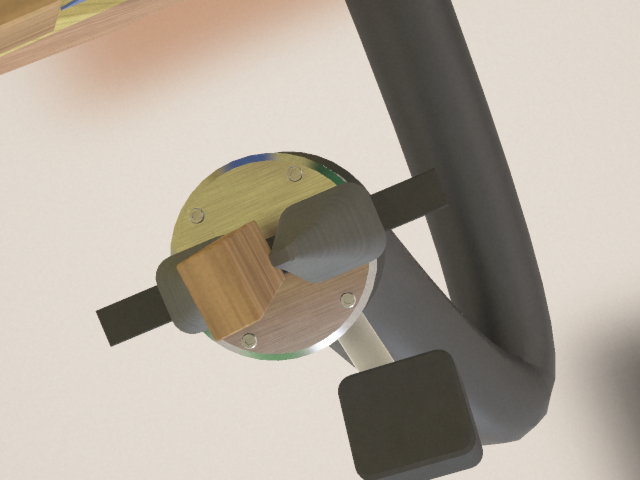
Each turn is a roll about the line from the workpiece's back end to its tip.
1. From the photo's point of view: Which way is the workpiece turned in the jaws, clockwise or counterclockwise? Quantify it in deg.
Counterclockwise, 4.5°

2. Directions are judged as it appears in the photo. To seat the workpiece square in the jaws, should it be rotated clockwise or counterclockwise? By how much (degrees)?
Clockwise, 4.5°

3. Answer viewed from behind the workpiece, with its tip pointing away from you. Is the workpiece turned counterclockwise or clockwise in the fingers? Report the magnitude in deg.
Clockwise, 4.5°
